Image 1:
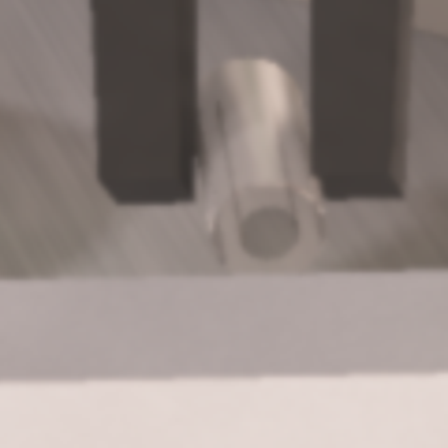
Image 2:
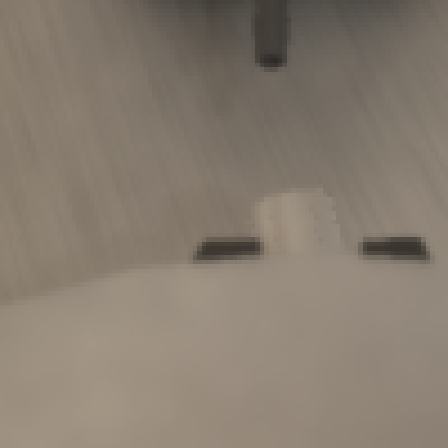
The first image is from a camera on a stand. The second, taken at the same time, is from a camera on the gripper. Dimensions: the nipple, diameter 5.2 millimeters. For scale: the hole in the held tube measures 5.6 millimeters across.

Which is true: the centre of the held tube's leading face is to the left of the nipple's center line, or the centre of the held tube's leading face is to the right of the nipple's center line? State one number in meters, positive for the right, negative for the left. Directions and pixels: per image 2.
+0.003
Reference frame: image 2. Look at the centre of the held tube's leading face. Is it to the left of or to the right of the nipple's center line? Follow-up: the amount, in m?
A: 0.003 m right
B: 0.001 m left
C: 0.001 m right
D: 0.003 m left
A
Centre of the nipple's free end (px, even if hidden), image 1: [277, 345]
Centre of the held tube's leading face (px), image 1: [269, 233]
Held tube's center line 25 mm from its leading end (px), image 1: [245, 108]
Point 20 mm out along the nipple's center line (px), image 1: [297, 235]
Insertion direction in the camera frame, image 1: [0.00, 0.47, -0.88]
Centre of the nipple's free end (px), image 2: [271, 61]
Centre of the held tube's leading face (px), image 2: [290, 208]
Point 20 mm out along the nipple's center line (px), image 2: [269, 200]
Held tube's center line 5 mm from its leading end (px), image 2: [297, 245]
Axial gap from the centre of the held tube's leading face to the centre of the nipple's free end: 0.021 m
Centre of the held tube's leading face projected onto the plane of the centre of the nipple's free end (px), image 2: [290, 62]
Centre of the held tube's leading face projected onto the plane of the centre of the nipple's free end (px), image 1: [248, 348]
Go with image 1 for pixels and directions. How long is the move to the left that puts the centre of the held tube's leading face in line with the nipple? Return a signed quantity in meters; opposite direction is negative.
-0.003
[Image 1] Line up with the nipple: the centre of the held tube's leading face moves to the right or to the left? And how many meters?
Right, 0.003 m
